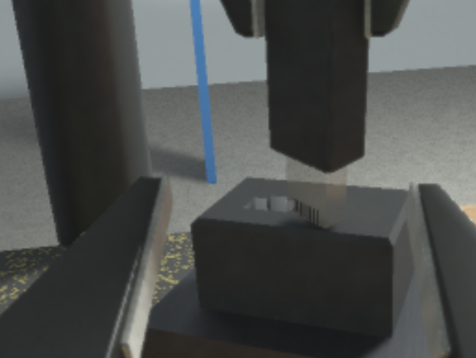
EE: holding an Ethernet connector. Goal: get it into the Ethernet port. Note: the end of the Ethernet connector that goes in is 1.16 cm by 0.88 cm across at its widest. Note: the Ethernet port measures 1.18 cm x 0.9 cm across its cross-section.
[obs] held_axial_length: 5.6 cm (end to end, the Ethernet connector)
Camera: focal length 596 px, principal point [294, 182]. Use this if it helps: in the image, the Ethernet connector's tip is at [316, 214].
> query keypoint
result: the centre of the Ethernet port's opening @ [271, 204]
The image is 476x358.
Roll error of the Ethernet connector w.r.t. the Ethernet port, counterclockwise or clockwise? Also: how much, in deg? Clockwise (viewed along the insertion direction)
Clockwise, 26°
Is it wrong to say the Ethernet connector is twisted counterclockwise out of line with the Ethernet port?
Yes
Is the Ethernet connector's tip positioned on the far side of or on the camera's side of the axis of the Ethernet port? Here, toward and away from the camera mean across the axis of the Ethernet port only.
Camera's side
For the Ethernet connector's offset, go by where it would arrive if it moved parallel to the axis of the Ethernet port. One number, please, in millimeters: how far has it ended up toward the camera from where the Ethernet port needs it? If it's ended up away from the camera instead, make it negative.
+11 mm
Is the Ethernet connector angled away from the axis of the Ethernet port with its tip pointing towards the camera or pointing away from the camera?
Away
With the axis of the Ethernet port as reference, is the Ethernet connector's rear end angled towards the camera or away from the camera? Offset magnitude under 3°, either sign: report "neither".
Towards
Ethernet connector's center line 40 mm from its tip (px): [316, 34]
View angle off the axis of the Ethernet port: 68°
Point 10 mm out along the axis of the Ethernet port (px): [269, 165]
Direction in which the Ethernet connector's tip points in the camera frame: [0.02, 0.88, 0.48]
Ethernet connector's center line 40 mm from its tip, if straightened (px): [310, 29]
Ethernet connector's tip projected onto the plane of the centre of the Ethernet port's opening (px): [316, 221]
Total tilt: 9°
